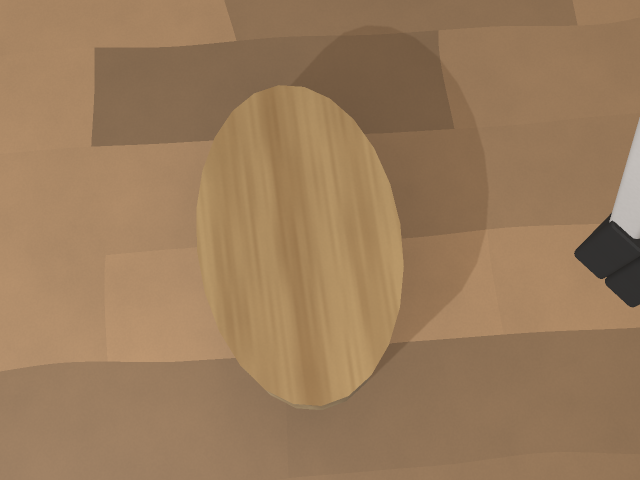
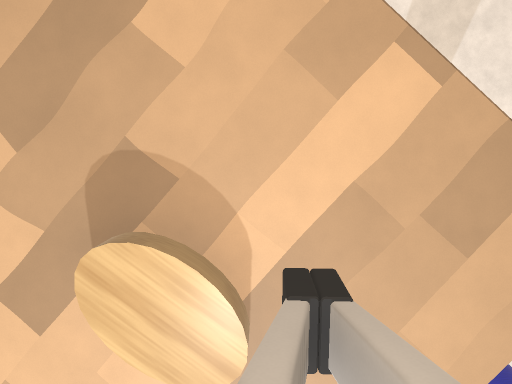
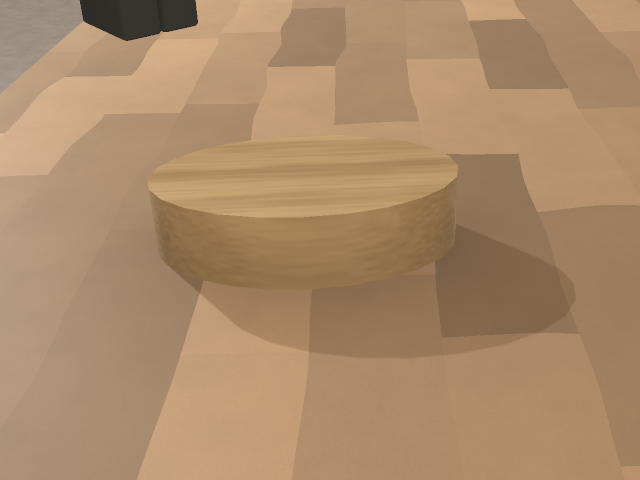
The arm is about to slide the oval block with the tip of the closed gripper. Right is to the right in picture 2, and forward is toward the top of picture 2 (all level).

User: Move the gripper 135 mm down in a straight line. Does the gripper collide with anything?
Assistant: Yes
